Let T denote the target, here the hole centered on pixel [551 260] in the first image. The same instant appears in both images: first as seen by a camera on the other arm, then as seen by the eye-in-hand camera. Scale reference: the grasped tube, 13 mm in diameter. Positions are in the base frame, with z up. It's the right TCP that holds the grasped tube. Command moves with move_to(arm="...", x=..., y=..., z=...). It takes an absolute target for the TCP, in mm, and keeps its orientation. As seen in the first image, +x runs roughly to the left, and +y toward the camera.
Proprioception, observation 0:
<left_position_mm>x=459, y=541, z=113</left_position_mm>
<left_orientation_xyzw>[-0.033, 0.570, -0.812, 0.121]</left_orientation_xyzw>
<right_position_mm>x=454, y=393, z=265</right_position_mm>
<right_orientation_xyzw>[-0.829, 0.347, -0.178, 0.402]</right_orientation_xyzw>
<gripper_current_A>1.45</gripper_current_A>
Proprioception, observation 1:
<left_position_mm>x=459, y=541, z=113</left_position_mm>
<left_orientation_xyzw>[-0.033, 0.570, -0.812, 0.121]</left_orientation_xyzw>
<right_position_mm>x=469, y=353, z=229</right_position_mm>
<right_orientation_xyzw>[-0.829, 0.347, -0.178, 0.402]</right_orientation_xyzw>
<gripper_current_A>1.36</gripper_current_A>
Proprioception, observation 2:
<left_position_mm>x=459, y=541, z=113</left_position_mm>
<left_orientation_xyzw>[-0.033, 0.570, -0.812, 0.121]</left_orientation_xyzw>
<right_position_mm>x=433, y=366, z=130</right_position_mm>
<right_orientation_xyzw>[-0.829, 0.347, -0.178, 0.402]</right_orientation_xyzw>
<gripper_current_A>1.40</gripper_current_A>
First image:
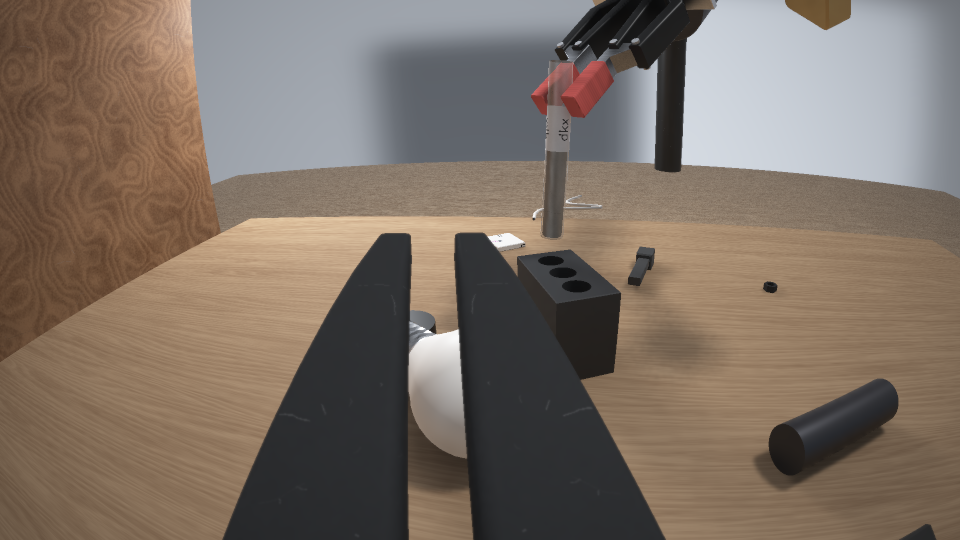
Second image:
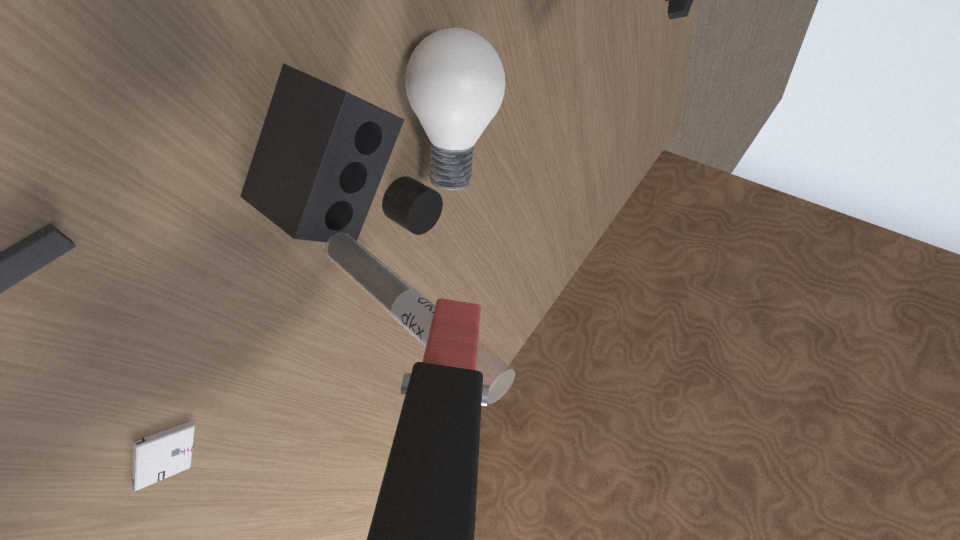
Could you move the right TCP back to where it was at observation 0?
move_to(arm="right", x=454, y=393, z=265)
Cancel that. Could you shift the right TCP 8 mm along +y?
move_to(arm="right", x=433, y=374, z=130)
